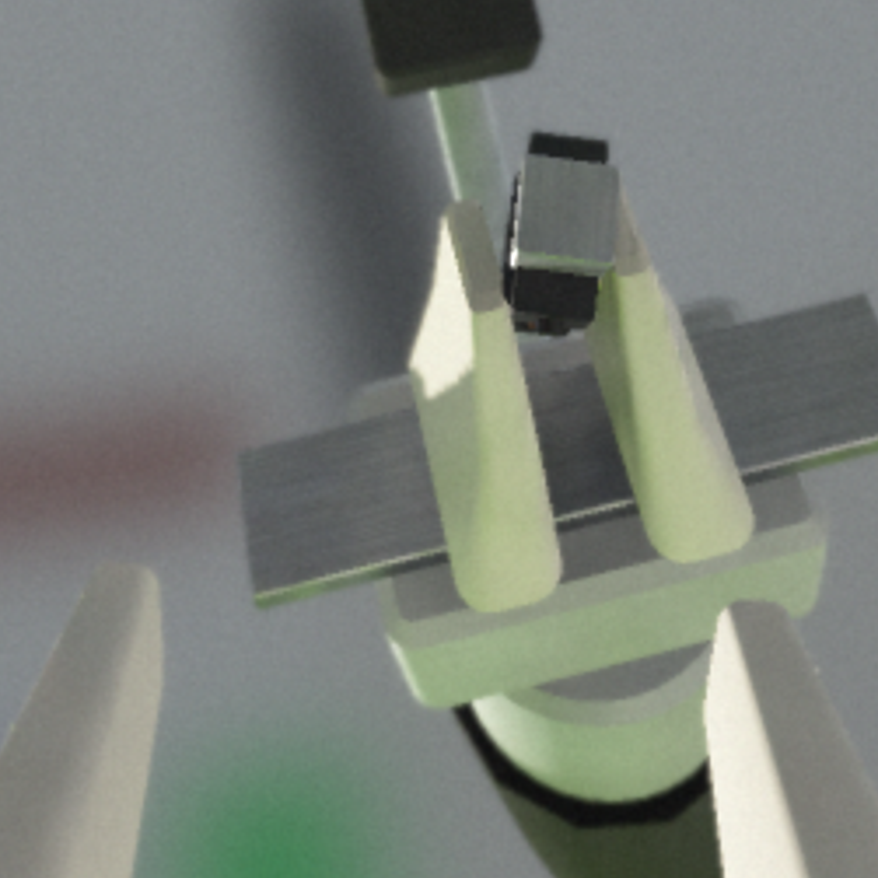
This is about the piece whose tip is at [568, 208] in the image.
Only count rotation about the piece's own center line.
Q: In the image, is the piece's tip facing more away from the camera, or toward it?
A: toward

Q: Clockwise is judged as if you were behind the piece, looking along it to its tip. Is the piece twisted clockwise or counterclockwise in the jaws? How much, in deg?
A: counterclockwise, 21.4 degrees
